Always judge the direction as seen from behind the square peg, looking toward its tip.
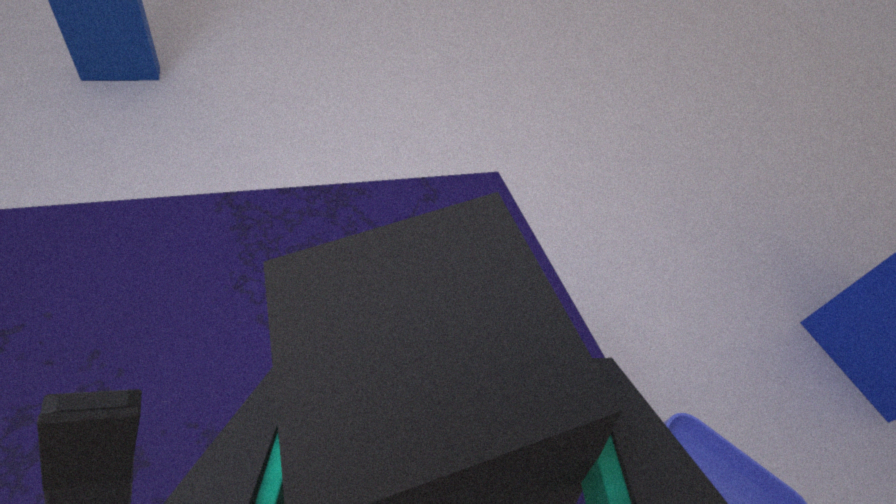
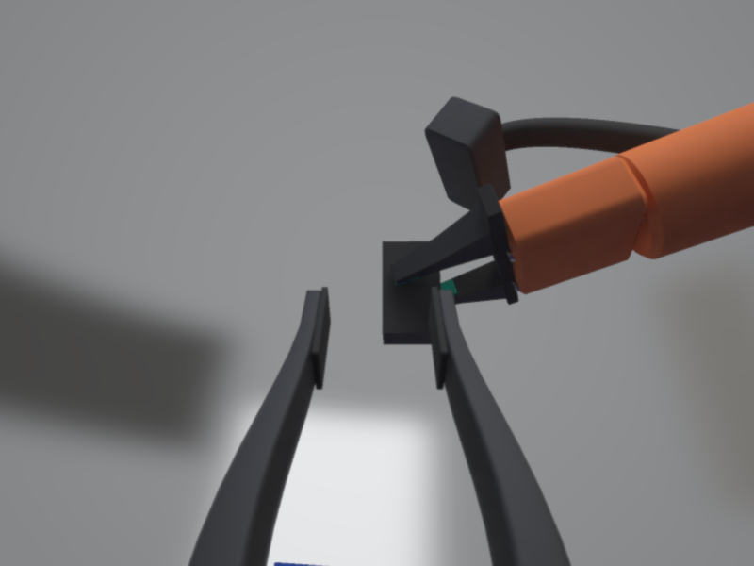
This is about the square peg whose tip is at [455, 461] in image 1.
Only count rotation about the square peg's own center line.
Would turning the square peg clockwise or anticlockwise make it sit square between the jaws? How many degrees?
17° clockwise
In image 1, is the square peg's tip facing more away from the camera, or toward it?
away
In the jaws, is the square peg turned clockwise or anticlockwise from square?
anticlockwise
